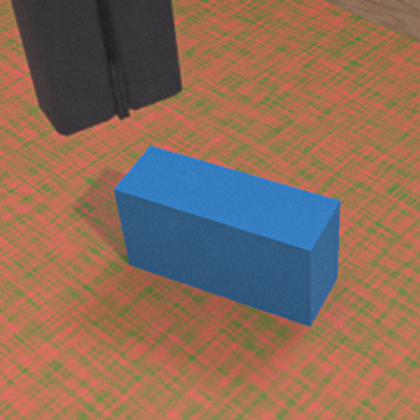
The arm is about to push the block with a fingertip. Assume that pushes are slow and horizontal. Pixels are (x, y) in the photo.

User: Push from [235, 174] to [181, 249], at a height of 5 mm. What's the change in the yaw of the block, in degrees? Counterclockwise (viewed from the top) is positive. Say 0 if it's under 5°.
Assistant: 40
